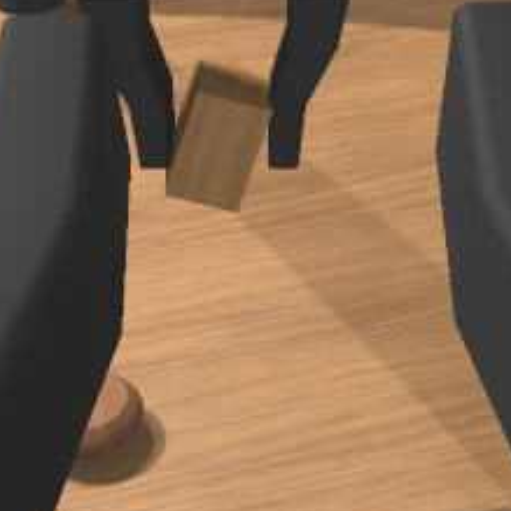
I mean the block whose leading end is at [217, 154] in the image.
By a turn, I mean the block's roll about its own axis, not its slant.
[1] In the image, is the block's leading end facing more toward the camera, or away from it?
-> toward
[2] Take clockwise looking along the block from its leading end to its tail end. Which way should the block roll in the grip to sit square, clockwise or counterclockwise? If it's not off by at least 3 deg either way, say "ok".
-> counterclockwise
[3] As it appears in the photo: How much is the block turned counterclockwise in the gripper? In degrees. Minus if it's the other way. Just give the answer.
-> -18.3
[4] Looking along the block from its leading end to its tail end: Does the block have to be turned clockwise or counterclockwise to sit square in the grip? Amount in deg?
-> 18.3 deg counterclockwise
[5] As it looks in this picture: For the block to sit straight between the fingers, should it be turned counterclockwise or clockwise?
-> counterclockwise
